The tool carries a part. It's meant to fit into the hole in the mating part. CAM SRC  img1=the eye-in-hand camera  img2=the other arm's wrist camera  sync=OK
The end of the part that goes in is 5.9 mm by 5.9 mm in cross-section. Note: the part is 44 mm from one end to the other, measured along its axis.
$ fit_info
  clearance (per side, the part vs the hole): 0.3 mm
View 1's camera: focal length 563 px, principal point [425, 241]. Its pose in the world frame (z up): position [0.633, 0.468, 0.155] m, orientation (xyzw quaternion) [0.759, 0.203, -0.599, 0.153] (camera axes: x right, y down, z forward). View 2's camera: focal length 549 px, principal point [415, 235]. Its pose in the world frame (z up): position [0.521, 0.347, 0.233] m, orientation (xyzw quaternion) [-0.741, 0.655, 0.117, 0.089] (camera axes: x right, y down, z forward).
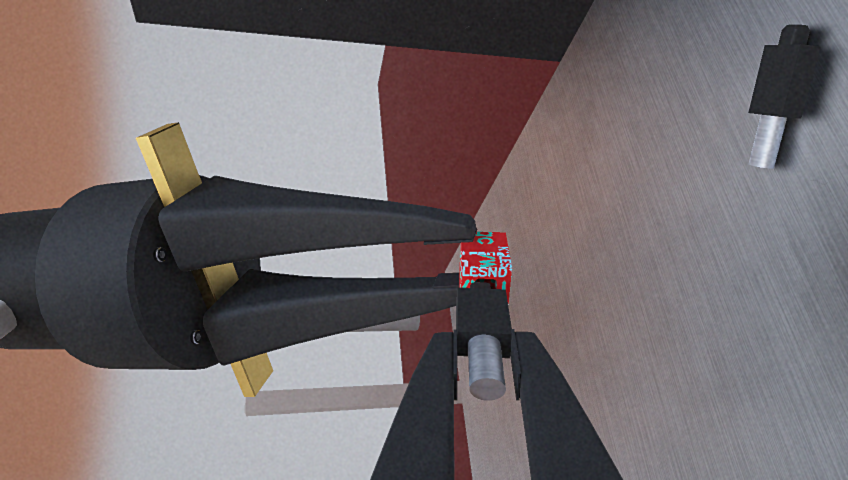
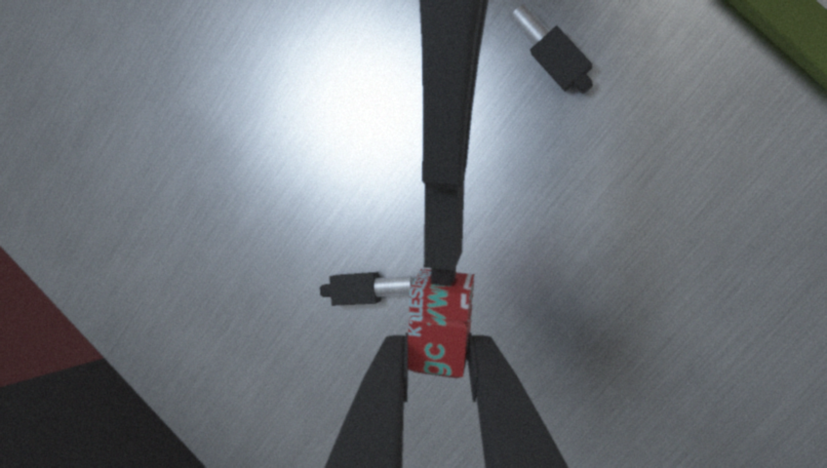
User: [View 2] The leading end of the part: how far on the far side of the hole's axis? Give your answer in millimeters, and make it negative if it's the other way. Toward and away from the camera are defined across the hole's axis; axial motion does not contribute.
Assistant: -2
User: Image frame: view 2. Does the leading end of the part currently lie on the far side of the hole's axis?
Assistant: No
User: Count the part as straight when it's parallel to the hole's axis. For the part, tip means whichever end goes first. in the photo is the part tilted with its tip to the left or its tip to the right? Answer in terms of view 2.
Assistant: right
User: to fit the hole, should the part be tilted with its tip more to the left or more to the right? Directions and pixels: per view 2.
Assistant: left
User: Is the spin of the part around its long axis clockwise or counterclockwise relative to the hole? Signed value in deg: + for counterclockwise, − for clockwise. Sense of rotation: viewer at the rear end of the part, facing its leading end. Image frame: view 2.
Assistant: -1
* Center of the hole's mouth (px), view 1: [485, 288]
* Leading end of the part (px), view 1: [479, 288]
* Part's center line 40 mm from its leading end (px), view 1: [486, 378]
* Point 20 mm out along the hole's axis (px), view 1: [489, 329]
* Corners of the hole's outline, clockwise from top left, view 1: [475, 278], [497, 279], [495, 297], [473, 296]
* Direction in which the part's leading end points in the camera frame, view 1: [0.05, -0.45, 0.89]
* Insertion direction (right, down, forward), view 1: [0.04, -0.47, 0.88]
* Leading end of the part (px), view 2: [443, 282]
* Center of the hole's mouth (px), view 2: [443, 280]
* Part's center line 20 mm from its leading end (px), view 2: [445, 204]
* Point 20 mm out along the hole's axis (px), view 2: [448, 204]
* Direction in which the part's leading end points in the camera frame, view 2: [-0.01, 0.96, 0.28]
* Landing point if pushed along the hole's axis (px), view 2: [443, 283]
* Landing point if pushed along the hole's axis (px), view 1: [479, 288]
